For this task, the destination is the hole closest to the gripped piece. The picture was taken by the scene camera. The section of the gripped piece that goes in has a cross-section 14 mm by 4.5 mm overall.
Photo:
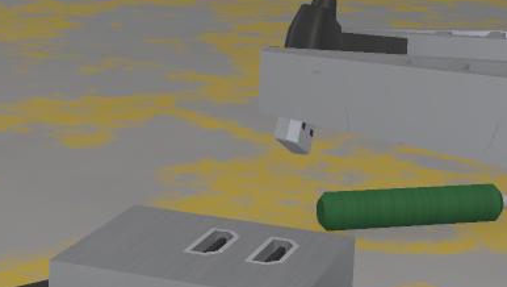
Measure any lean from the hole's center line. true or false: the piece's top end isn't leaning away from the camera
false
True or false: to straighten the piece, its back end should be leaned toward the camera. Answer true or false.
true
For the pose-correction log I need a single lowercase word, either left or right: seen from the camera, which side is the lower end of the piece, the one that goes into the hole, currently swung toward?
left
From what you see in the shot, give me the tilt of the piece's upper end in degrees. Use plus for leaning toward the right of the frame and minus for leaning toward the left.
10°
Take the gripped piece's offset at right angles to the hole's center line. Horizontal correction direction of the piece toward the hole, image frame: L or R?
L
